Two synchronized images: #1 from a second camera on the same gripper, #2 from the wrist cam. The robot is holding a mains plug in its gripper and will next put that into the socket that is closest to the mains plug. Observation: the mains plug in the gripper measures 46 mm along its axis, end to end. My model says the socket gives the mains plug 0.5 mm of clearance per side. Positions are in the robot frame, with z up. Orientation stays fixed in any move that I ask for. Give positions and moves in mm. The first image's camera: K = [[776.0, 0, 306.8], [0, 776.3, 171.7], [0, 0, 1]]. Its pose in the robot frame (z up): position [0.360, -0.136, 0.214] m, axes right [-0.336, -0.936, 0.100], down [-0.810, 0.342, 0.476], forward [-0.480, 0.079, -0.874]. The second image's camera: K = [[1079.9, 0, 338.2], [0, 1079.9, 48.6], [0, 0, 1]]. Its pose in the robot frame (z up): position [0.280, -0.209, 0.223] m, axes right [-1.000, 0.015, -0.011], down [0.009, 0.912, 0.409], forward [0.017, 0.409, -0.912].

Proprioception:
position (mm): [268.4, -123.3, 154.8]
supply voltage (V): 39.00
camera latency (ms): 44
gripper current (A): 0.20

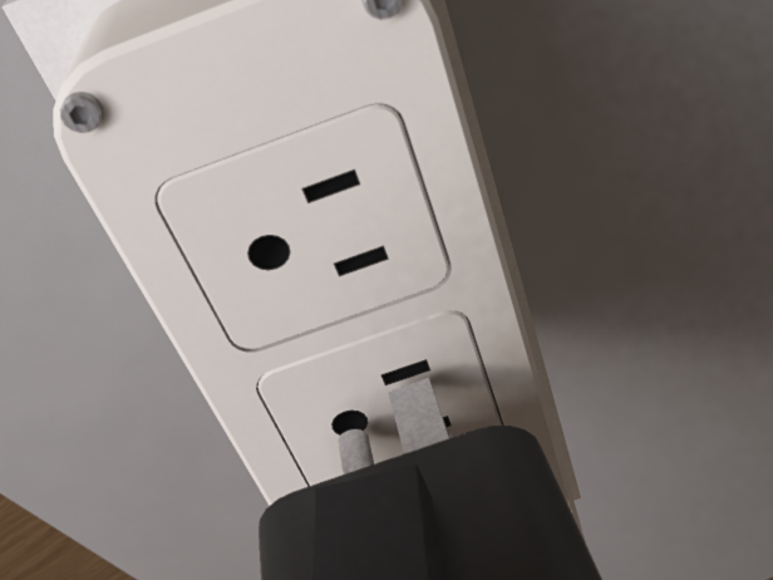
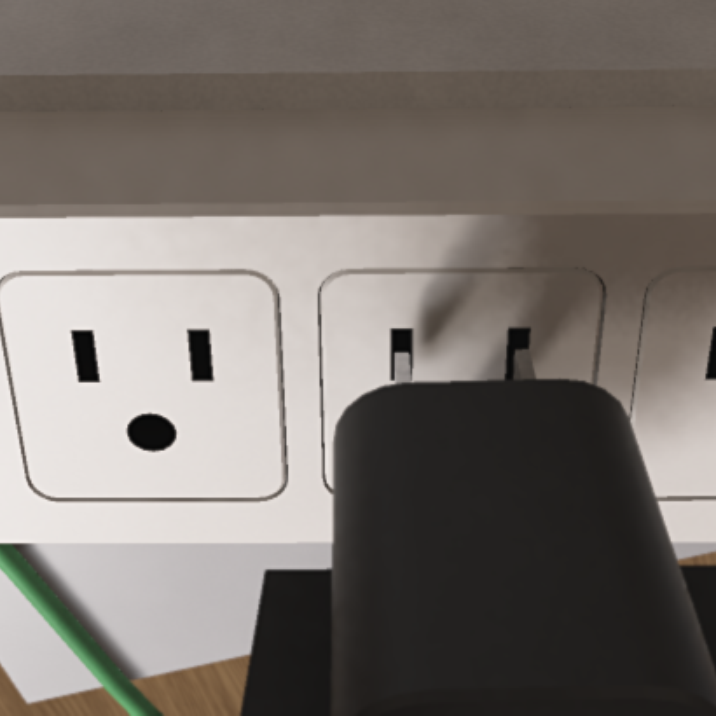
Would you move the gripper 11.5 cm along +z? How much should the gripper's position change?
[0.0, 0.0, 115.0]
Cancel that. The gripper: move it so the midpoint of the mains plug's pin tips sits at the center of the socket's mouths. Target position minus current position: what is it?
[0.0, 0.0, -2.8]
